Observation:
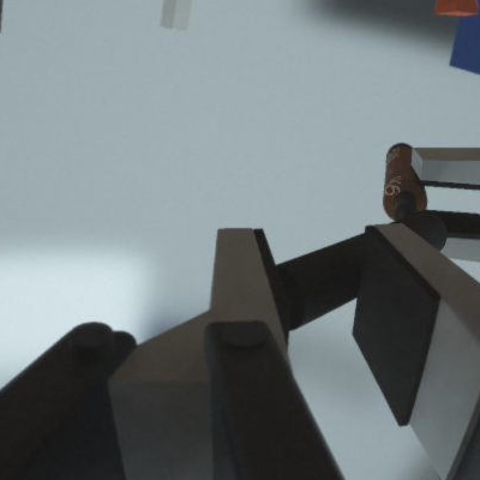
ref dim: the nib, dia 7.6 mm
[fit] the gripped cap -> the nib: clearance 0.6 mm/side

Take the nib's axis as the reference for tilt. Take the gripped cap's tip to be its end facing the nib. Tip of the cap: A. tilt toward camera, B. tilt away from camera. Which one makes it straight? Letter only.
A
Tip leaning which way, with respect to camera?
Away from the camera.
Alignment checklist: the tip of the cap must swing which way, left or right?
left
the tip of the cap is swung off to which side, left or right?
right
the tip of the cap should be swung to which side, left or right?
left
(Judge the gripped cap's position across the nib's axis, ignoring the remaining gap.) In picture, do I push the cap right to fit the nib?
No
